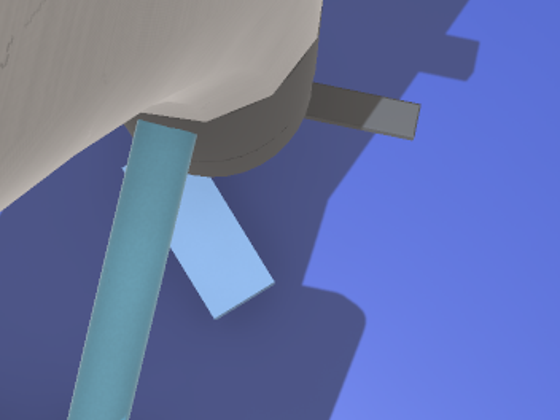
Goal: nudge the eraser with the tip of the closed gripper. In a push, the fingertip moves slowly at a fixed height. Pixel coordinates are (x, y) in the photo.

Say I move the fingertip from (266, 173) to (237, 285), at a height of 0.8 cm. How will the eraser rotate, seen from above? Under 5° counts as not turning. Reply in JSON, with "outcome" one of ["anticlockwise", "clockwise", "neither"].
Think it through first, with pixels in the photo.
In the photo, it goes mostly down.
The center of mass is at (199, 226).
The push's line passes right of the center of mass.
Pushing down, right of the center of mass, turns it clockwise.
Answer: {"outcome": "clockwise"}
